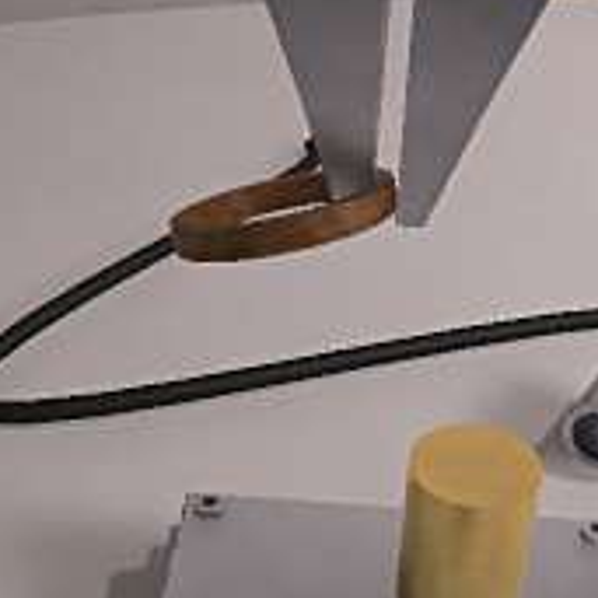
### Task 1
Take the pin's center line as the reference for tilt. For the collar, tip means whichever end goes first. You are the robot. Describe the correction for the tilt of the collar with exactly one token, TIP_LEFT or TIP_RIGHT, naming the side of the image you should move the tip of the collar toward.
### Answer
TIP_LEFT

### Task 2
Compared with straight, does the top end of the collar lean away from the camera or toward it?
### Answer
away

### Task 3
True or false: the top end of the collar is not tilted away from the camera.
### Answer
False

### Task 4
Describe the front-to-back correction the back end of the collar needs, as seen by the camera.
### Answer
Leaning toward the camera

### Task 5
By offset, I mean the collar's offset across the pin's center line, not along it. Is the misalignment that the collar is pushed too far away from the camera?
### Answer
Yes

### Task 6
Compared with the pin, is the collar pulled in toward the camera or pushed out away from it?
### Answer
Pushed out

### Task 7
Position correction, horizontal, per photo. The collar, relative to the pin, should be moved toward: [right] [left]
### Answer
Right

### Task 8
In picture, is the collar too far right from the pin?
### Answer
No

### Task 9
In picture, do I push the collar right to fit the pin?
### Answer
Yes
